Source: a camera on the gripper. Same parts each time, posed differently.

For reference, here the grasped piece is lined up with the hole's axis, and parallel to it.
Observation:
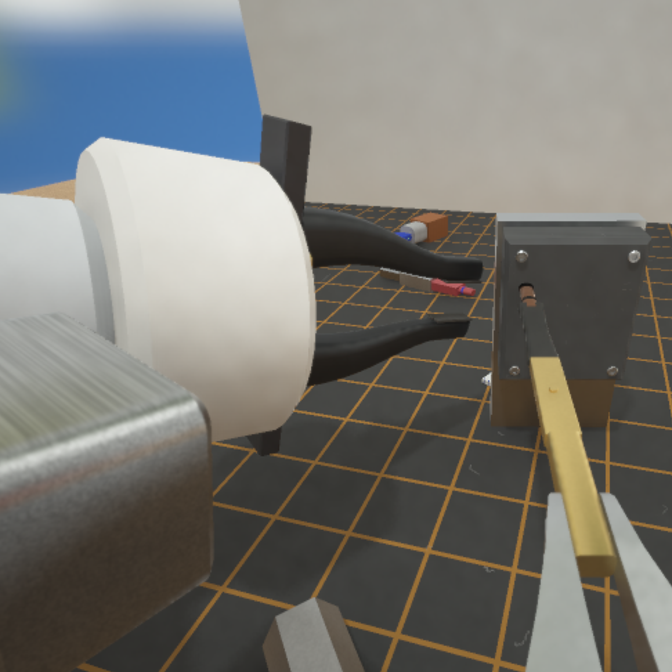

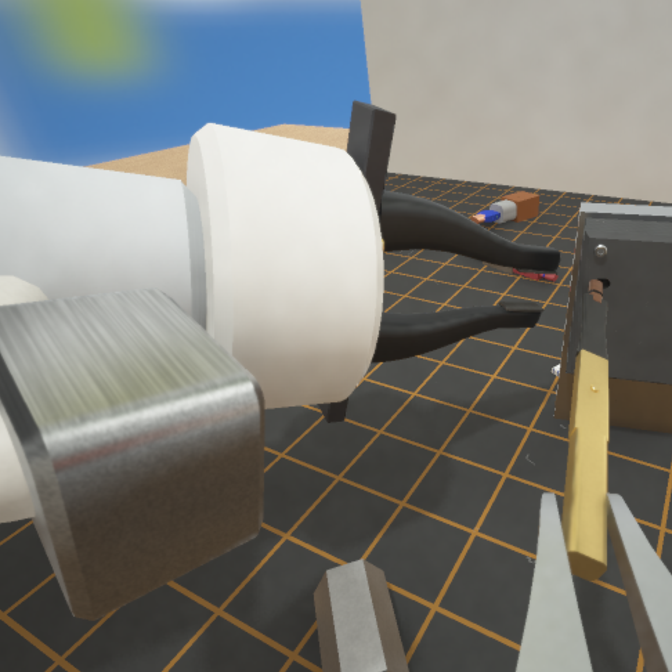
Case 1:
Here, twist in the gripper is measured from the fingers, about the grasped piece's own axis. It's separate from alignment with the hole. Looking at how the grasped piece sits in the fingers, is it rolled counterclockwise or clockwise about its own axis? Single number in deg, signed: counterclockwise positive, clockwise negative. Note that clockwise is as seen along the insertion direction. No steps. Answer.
-19
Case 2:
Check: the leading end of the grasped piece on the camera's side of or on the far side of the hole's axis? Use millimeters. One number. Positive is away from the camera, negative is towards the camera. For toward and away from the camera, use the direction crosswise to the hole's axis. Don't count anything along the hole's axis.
-0.4
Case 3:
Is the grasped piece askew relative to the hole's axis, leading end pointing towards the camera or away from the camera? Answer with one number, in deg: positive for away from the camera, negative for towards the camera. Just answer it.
+1
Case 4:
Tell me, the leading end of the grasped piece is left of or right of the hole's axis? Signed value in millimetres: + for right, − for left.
-2.0
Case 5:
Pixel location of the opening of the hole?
(602, 283)

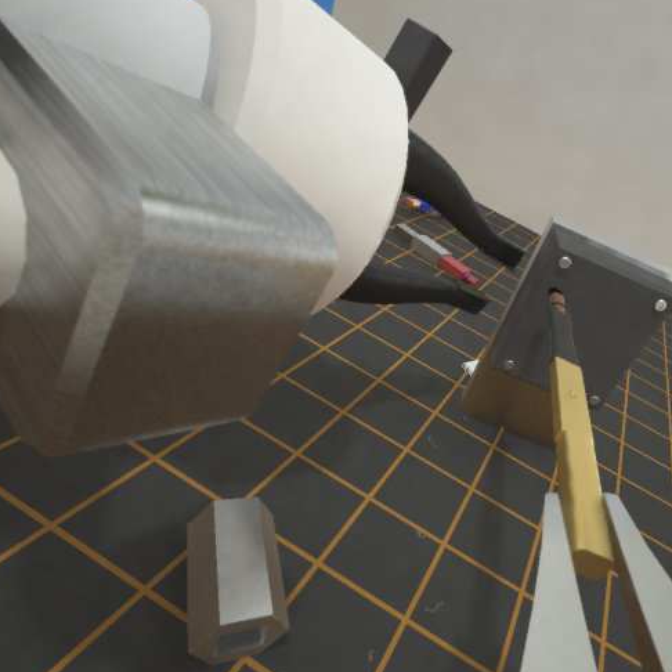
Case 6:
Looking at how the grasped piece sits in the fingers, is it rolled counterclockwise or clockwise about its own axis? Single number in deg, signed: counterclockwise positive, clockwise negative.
-25
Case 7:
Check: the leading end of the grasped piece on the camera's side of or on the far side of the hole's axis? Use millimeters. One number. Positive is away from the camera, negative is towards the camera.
-0.9
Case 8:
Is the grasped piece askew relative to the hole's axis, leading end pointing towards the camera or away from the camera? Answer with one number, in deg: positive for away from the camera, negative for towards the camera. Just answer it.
0
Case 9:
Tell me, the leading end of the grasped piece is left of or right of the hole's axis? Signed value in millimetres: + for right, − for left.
+0.6
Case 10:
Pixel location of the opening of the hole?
(554, 293)
